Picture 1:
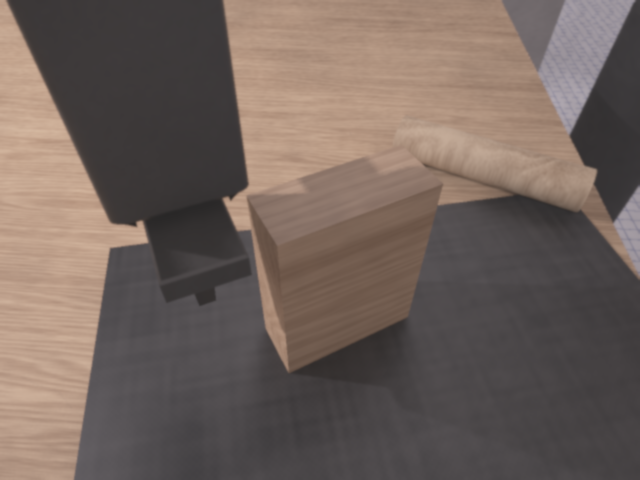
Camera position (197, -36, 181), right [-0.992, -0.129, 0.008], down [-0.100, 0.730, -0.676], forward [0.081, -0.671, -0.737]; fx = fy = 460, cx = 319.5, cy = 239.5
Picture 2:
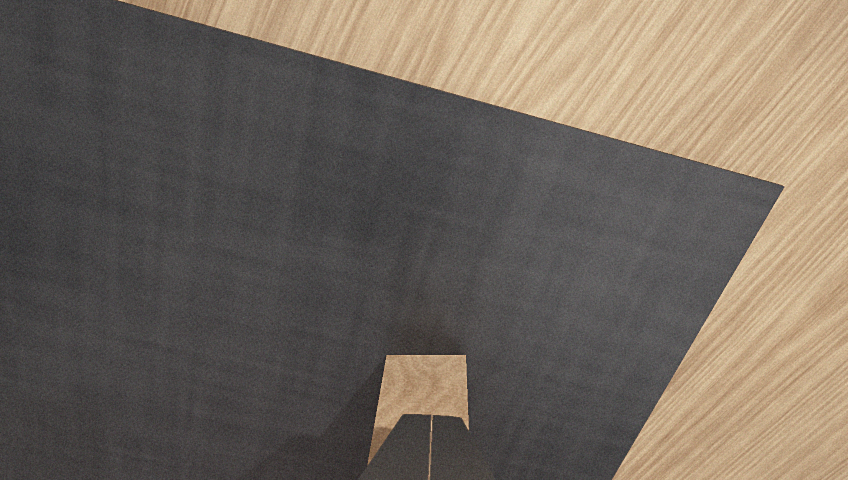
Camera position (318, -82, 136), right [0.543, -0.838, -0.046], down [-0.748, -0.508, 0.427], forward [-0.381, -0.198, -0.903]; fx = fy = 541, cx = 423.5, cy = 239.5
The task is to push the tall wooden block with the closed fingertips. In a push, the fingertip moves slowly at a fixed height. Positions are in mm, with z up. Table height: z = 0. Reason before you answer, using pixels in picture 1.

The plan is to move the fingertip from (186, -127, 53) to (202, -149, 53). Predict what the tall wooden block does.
Center of mass: (341, 266)
Path: (384, 302) to (344, 249)
The push is 53 mm up, and the edge of the base is 12 mm past the center of mass.
Tipping takes table friction over about 0.2, and most tables have more.
Answer: It starts to tip over.
